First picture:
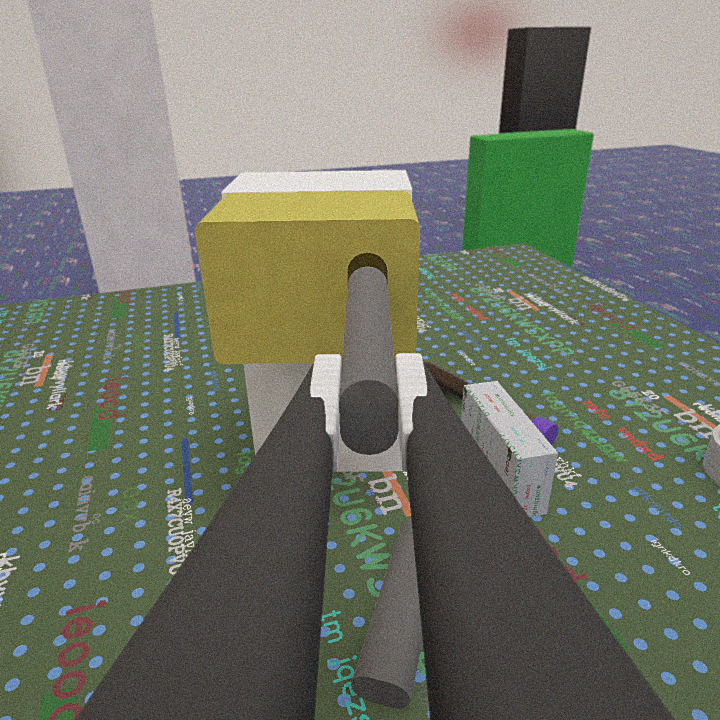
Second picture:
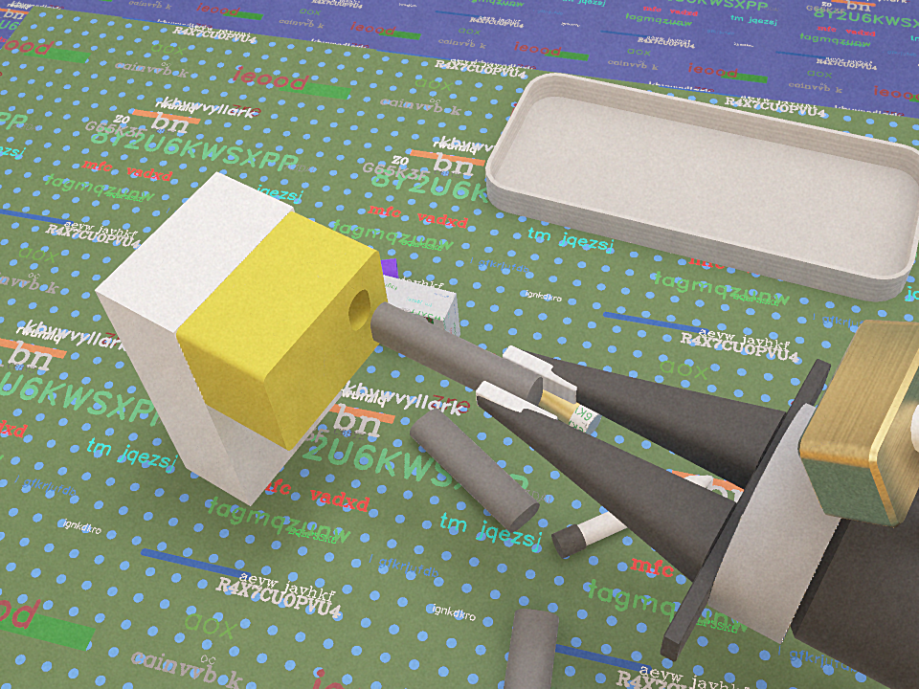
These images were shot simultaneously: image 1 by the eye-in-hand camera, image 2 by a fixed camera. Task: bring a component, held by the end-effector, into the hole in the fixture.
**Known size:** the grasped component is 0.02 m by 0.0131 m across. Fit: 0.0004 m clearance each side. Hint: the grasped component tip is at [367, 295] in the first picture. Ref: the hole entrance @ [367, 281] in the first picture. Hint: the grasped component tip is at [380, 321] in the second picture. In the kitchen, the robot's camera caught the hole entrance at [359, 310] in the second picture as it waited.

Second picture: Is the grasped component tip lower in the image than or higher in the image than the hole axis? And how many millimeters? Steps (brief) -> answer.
Leading end at [380, 321], hole at [359, 310]
Gap along the axis ≈ 10.6 mm
Pushed straight in, it lands at [360, 311]
Its miss has a component of 1.0 px down in the image
Scale that way ≈ 2.4 px/mm
Offset = 1.0 / 2.4 = 0.4 mm
=> 0.4 mm lower

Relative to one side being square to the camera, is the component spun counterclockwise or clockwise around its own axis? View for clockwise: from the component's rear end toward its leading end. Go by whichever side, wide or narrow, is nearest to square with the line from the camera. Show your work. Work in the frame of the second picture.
Across its leading end, its midline runs from [371, 332] to [389, 310]
Square to the camera, that would run from [373, 335] to [387, 307]
So it's rolled about 30° clockwise
=> Clockwise

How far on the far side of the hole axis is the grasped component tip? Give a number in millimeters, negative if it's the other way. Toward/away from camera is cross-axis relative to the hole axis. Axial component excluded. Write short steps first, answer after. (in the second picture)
The second picture: leading end at [380, 321], hole at [359, 310]
The first picture: leading end at [367, 295], hole at [367, 281]
Let g be the gap along the axis, d the offset away from the second picture's camera, and s the offset downward in the second picture
s ≈ 0.4 mm
In the second picture it looks 9.8 mm out along the axis: 0.89 g + 0.45 d = 9.8
In the first picture it looks 4.5 mm out along the axis: 0.35 g + 0.81 d + 0.46 s = 4.5
Solving: g = 10.6 mm, d = 0.7 mm
=> 0.7

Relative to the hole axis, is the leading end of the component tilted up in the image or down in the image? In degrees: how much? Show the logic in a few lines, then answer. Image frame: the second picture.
Leading end at [380, 321]
50 mm back along its center line: [483, 371]
If it were straight, that would be at [483, 371]
The difference has a component of 0.0 px up in the image
At about 2.52 px/mm, that's 0.0 / 2.52 = 0.0 mm
Its rear end leans asin(0.0 / 50) = 0° that way
=> 0 degrees
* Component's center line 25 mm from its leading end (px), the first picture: [367, 326]
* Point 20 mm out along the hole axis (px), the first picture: [367, 303]
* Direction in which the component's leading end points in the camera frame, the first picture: [0.01, -0.47, 0.88]
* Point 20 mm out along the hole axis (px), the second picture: [399, 329]
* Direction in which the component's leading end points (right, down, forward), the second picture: [-0.84, -0.41, 0.36]
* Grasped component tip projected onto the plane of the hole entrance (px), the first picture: [367, 283]
